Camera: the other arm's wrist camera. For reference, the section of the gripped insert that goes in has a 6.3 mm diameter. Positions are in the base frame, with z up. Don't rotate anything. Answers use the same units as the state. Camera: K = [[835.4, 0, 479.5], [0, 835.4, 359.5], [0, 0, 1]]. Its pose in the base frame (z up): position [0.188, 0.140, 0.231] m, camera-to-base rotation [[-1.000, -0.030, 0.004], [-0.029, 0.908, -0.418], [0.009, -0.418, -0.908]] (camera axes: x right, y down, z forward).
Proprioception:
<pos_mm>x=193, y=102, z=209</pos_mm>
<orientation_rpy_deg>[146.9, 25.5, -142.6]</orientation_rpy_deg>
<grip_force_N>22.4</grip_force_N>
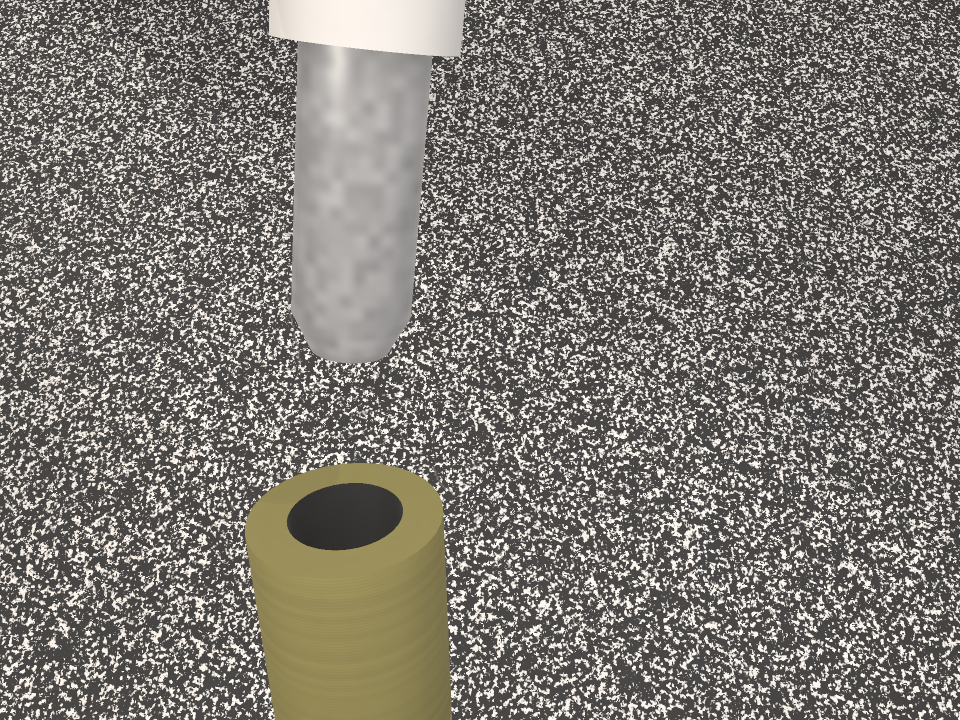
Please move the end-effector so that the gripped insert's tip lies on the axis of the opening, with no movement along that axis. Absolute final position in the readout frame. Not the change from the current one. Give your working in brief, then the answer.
Now at x=193, y=102, z=209
Move by x=2, y=-1, z=-1
x: 193 + 2 = 195
y: 102 - 1 = 101
z: 209 - 1 = 208
Answer: x=195, y=101, z=208
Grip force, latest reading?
22.4 N
